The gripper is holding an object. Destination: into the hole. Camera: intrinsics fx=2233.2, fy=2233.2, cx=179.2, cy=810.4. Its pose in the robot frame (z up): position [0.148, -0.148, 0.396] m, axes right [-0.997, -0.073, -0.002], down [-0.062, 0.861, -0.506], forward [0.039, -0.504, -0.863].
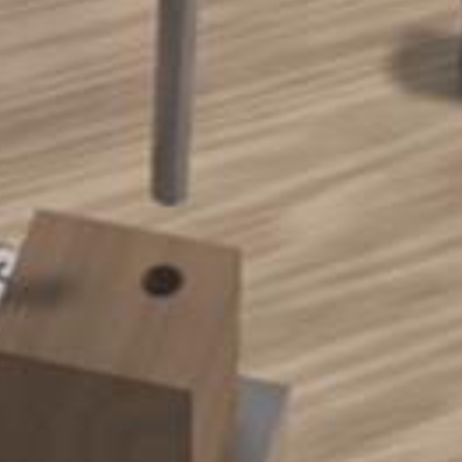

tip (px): [168, 196]
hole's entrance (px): [160, 279]
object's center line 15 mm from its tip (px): [173, 100]
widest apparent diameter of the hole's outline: 43 px
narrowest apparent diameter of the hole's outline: 32 px
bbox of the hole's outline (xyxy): [138, 264, 181, 295]
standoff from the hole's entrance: 15 mm
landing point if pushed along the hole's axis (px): [169, 274]
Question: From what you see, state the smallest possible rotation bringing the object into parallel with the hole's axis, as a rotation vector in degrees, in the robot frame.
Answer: [-7, 2, 0]
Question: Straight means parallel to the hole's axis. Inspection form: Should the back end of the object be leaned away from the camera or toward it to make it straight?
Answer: The back end should be leaned 7° toward the camera.
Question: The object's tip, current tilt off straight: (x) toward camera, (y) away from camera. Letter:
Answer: x
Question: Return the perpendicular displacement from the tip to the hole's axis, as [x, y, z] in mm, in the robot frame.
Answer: [1.2, 1.1, 0.0]
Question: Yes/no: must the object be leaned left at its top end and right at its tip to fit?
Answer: yes
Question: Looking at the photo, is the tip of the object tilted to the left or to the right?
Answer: To the left.
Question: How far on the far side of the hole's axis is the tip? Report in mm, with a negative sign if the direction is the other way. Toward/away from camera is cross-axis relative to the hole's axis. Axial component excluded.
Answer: 1
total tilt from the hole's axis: 8°
